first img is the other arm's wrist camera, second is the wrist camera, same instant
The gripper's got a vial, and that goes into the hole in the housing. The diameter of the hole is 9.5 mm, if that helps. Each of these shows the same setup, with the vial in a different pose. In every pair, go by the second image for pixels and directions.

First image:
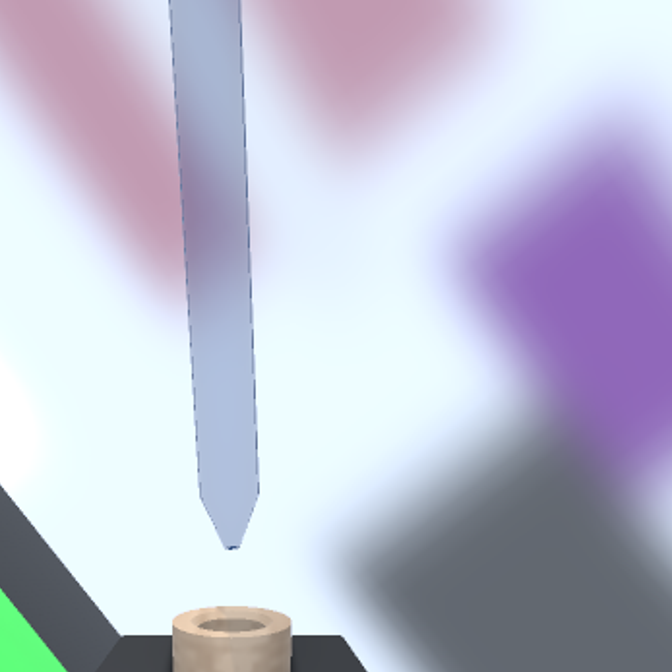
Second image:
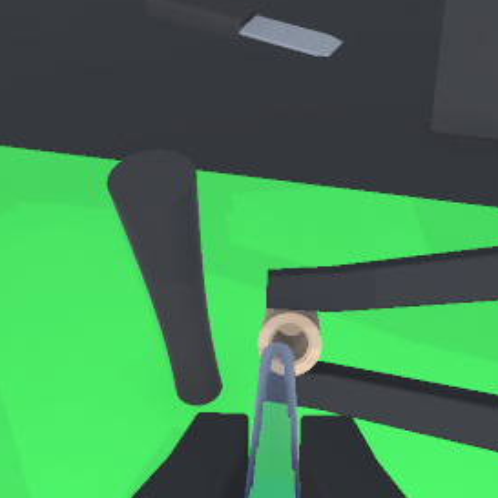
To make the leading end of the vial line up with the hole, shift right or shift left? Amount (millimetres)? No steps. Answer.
right, 2.9 mm
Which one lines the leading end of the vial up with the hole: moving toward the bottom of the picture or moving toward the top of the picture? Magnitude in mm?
down, 0.2 mm
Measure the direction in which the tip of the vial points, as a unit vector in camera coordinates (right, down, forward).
[0.00, -0.35, 0.94]

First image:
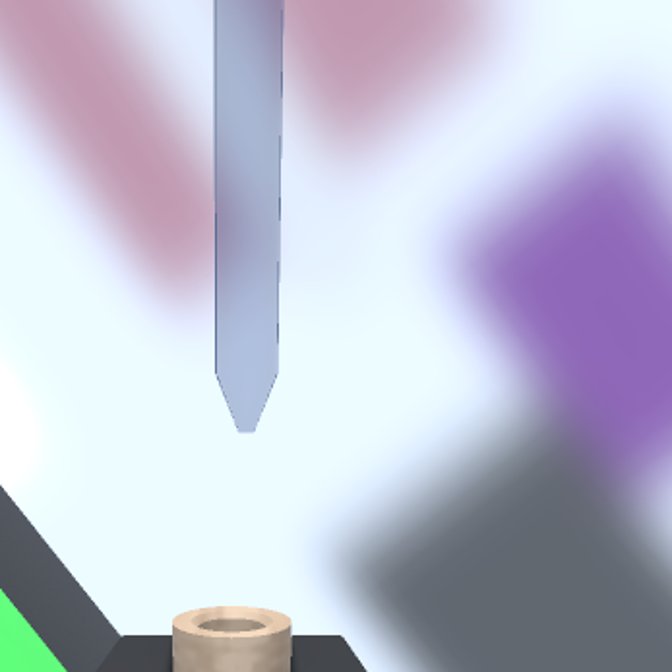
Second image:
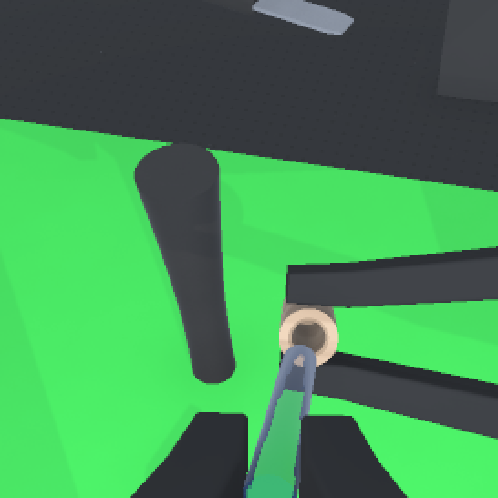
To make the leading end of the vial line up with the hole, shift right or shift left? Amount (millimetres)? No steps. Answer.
right, 2.1 mm
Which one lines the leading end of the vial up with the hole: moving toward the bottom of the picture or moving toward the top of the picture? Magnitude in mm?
down, 2.0 mm
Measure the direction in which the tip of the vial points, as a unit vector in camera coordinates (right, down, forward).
[0.08, -0.34, 0.94]

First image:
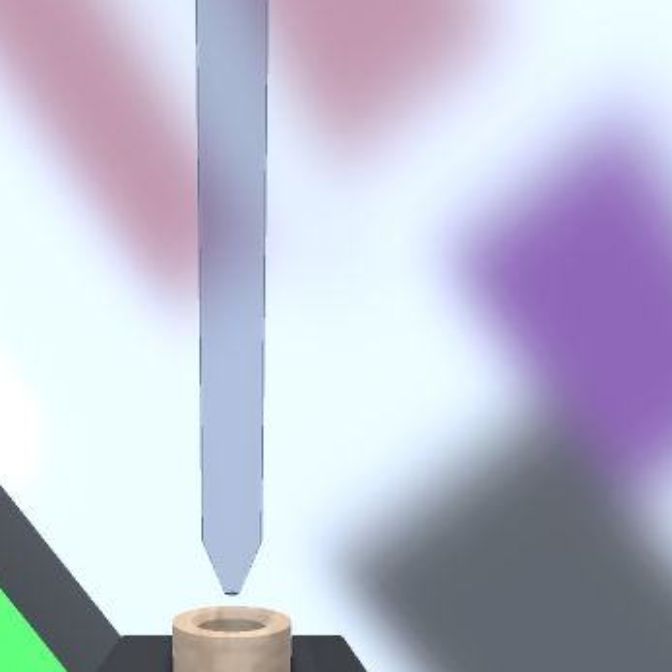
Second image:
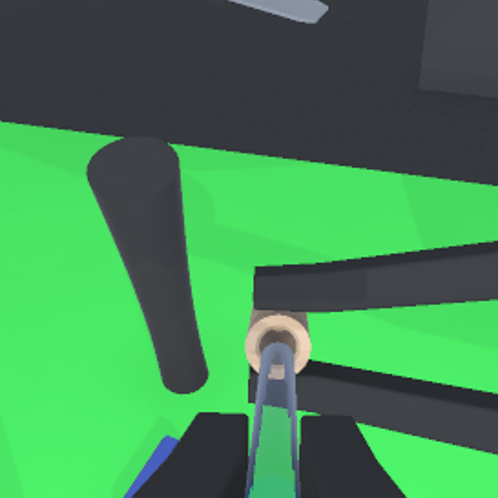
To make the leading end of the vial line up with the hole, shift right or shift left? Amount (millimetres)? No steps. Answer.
0.0 mm
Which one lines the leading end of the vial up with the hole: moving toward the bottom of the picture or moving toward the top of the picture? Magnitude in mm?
0.0 mm
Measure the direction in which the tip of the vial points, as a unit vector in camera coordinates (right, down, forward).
[0.00, -0.35, 0.94]

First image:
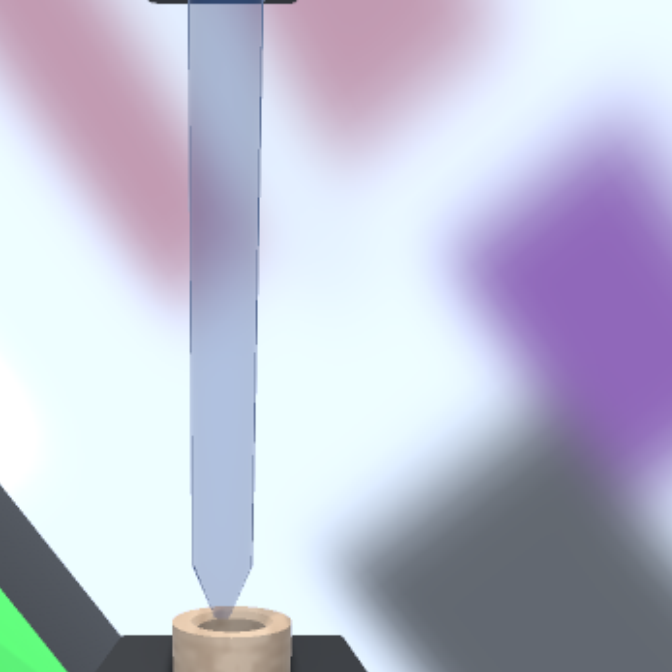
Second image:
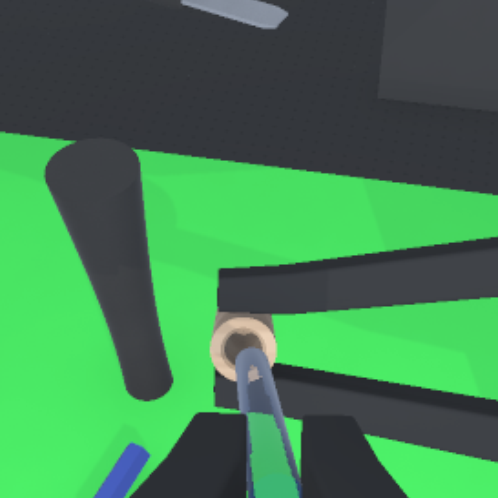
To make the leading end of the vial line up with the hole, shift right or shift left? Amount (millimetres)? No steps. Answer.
left, 1.7 mm
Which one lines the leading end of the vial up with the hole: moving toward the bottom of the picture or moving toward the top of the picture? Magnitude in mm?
up, 1.5 mm
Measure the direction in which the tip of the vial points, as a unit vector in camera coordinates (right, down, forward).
[-0.08, -0.33, 0.94]
